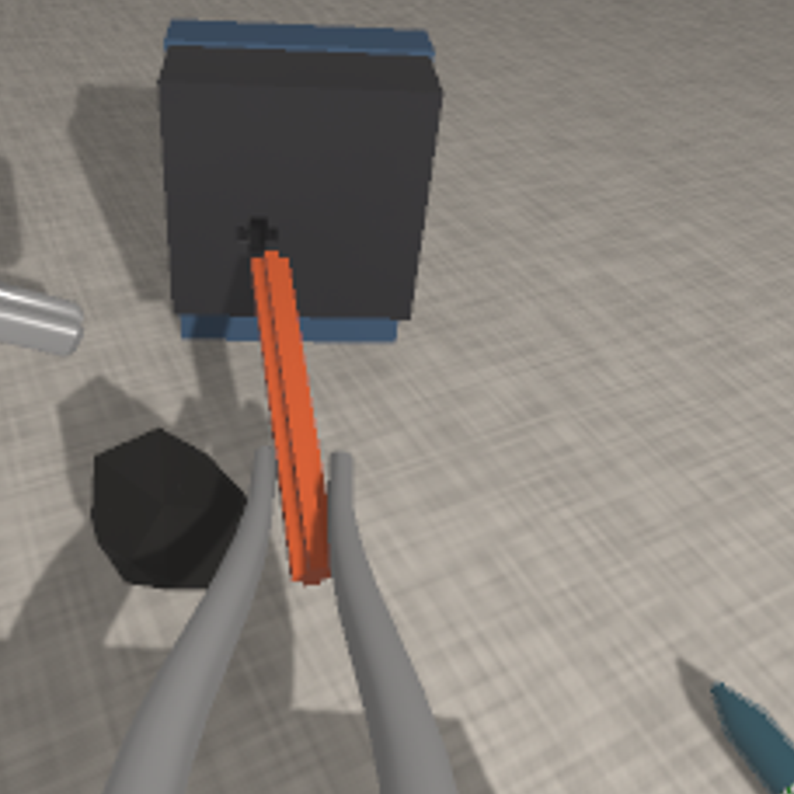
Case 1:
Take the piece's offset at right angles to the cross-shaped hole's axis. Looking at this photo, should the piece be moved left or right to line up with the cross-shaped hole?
It should be moved left.

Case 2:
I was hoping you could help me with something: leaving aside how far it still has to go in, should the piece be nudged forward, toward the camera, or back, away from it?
forward

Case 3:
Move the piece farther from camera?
No

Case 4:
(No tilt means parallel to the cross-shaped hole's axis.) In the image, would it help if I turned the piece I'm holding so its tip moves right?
Yes

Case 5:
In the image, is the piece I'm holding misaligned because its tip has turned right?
No

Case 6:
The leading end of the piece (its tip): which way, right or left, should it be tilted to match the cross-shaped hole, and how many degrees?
Right, 7.7°

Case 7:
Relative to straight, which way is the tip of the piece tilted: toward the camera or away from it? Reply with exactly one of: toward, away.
toward

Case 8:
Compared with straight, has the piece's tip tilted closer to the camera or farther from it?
Closer to the camera.
